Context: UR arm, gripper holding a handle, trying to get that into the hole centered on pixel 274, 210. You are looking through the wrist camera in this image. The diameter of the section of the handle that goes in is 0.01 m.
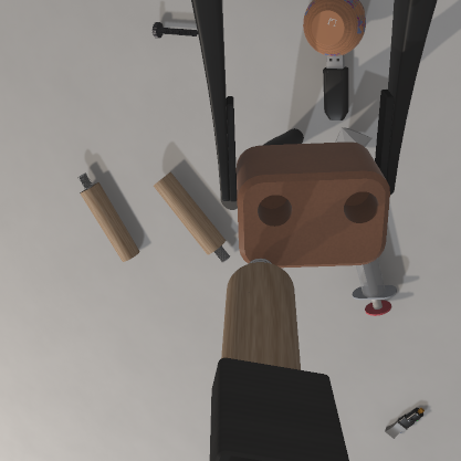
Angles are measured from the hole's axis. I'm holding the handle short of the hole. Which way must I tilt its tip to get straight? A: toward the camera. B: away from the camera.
A
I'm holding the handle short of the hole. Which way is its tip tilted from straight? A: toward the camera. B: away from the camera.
B
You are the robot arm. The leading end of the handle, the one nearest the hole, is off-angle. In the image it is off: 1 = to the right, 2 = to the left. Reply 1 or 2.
1
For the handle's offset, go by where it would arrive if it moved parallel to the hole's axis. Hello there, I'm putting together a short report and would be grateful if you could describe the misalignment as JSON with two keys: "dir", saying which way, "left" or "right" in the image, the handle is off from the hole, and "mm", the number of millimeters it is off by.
{"dir": "left", "mm": 7.1}
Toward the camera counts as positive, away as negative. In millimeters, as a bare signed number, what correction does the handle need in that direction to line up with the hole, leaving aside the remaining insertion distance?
20.6
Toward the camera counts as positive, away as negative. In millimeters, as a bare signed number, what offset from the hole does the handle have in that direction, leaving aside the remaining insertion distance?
-20.6
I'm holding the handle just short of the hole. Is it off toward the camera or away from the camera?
It's off away from the camera.
